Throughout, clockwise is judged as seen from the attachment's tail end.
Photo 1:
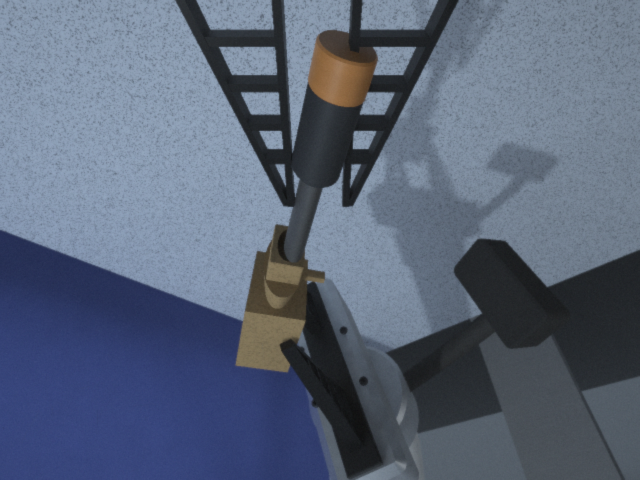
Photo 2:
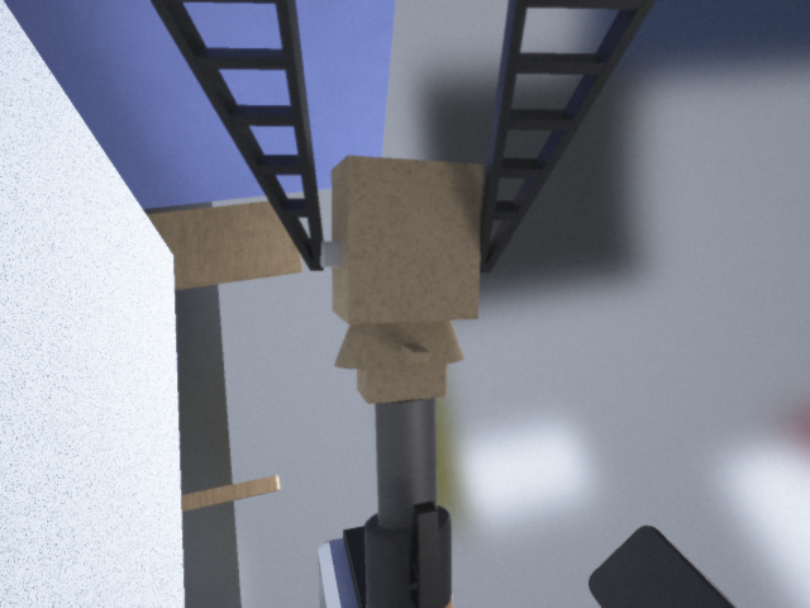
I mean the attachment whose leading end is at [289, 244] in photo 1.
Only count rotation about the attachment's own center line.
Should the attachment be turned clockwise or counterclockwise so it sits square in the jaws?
Clockwise
